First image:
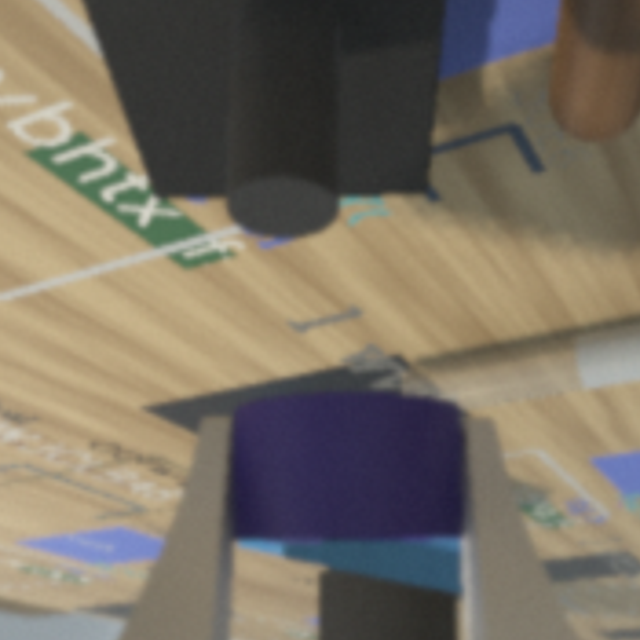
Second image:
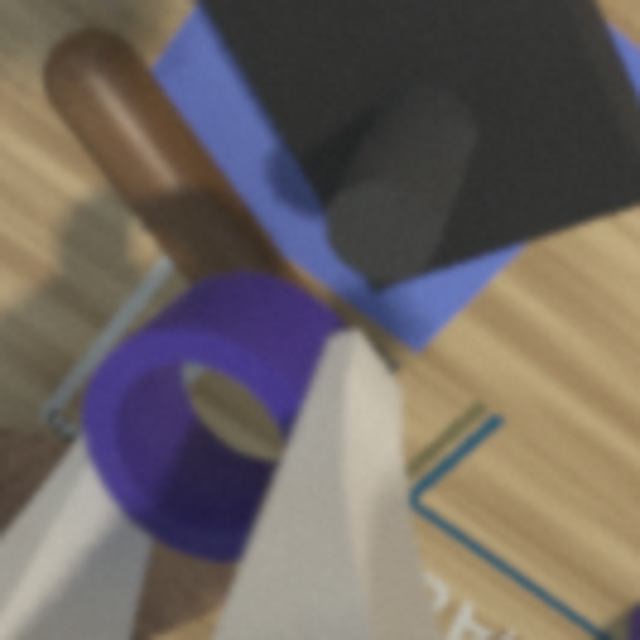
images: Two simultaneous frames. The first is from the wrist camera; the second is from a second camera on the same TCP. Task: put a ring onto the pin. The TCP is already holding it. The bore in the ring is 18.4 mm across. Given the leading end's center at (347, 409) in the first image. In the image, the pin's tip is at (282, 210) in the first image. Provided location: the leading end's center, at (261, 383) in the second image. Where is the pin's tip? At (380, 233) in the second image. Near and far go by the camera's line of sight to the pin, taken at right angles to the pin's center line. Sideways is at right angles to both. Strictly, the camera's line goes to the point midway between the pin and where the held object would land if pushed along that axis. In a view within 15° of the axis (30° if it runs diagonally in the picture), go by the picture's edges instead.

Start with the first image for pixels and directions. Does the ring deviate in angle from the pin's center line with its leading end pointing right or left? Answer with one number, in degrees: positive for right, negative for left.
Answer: -1
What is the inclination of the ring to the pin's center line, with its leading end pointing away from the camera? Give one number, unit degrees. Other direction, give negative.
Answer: -12
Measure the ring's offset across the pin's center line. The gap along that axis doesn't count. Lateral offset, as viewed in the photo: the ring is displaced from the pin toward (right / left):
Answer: Right
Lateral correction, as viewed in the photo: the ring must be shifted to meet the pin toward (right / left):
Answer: Left
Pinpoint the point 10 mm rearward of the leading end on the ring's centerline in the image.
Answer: (348, 497)
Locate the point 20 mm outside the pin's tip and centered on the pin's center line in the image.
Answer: (280, 360)
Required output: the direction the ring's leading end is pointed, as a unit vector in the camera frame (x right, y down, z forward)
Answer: [-0.01, -0.99, 0.14]
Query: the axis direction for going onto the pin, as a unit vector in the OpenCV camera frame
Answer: [-0.01, -0.94, 0.34]
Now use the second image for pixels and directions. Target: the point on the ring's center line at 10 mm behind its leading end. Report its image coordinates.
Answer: (221, 427)
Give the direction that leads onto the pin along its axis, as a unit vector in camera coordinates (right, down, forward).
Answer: [0.19, -0.53, 0.83]
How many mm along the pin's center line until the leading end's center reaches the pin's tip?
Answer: 26 mm
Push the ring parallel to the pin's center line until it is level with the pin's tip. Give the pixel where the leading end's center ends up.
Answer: (326, 253)
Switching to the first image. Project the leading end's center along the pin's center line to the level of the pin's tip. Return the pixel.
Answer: (346, 208)
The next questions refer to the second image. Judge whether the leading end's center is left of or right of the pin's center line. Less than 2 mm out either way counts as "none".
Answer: left
